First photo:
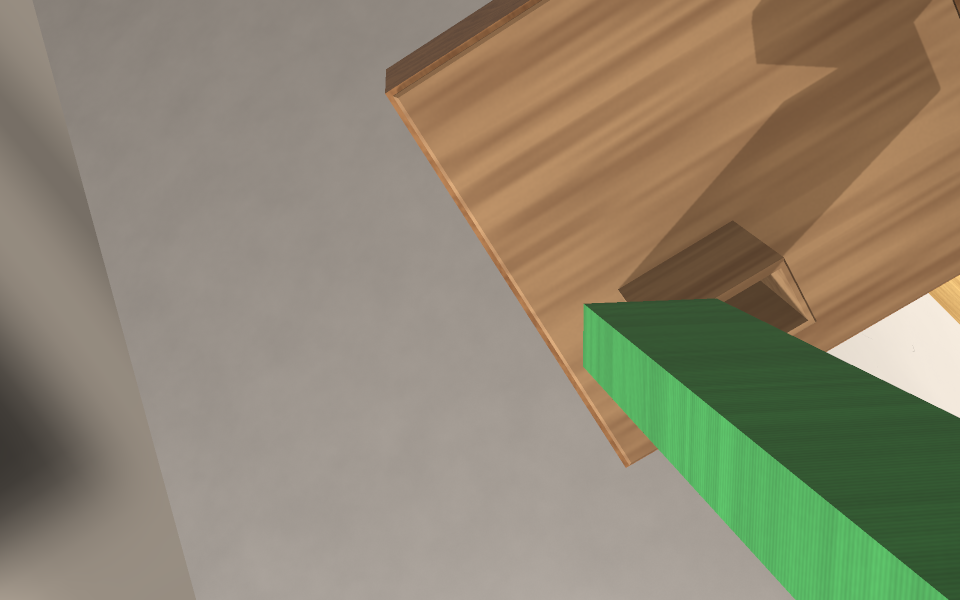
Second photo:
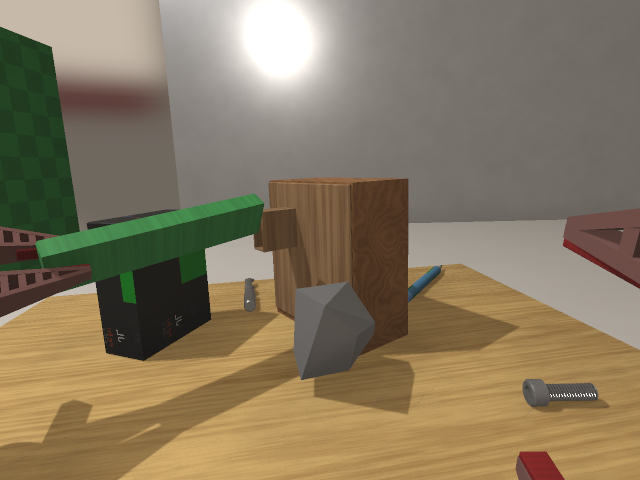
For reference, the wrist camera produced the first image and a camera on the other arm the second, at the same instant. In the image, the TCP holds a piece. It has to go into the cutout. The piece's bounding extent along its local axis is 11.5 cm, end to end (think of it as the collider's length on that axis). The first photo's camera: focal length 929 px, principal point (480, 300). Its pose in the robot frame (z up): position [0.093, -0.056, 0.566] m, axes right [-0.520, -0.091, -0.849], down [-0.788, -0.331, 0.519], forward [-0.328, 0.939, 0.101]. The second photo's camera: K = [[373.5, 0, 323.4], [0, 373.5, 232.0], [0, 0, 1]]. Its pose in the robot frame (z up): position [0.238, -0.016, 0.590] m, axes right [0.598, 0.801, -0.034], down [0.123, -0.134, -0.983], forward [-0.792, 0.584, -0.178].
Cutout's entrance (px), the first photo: (735, 329)
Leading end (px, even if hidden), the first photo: (648, 331)
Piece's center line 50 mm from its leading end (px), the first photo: (770, 419)
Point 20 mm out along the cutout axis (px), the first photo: (778, 374)
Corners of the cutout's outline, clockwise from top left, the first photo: (661, 338), (781, 268), (808, 320), (691, 388)
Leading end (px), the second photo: (257, 213)
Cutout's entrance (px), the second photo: (257, 231)
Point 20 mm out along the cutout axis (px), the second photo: (229, 235)
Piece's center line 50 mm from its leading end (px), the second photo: (182, 232)
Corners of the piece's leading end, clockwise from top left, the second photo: (256, 195), (264, 203), (258, 230), (251, 222)
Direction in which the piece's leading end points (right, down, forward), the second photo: [0.72, -0.25, 0.65]
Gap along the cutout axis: 4.6 mm
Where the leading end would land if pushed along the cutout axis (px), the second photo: (263, 212)
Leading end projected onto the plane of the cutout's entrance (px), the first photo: (641, 322)
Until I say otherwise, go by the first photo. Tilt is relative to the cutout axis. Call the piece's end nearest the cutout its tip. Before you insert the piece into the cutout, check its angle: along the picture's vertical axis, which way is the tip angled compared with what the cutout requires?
Down
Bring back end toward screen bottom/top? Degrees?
Toward screen bottom, 9°
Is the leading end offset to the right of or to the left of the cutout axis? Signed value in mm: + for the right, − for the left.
-17.5
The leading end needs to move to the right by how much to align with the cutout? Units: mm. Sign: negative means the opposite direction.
17.5
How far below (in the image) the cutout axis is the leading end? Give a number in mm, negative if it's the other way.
-2.0
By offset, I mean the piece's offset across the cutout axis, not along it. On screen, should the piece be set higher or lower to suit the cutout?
lower
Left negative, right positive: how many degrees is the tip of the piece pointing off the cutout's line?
-2°
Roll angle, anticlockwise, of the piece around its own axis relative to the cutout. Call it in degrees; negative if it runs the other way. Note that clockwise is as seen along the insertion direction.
-32
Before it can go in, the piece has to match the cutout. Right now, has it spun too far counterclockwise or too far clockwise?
clockwise
